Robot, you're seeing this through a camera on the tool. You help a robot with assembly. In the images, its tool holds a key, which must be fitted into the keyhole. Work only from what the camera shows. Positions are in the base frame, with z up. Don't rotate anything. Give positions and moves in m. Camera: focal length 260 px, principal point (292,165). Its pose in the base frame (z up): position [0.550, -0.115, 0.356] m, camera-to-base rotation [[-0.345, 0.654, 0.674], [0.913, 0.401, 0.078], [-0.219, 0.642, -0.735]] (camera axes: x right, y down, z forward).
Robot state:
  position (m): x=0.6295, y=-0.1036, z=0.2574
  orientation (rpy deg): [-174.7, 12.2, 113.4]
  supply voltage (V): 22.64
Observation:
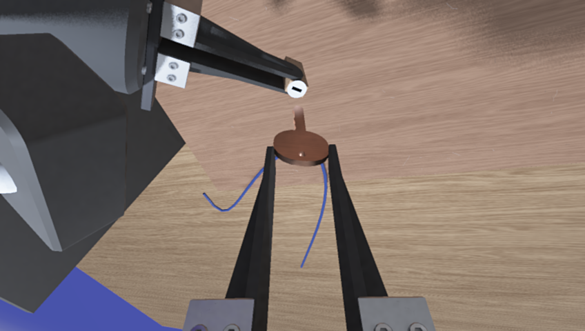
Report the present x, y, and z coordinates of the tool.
x=0.6295, y=-0.1036, z=0.2574
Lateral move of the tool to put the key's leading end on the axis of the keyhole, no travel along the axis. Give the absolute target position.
x=0.6263, y=-0.1031, z=0.2572
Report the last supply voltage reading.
22.64 V
